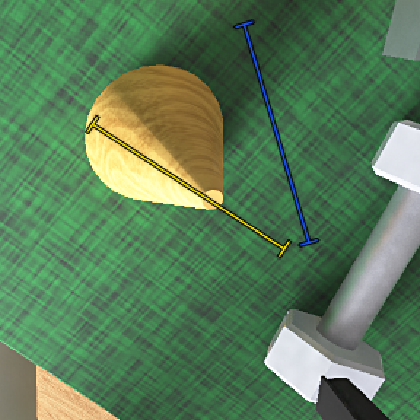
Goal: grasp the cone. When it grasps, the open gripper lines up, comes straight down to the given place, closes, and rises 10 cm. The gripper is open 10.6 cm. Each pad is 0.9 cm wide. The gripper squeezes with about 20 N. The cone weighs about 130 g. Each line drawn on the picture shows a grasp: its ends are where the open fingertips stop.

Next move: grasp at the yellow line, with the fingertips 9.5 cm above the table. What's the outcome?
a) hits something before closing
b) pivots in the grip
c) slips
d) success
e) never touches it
d
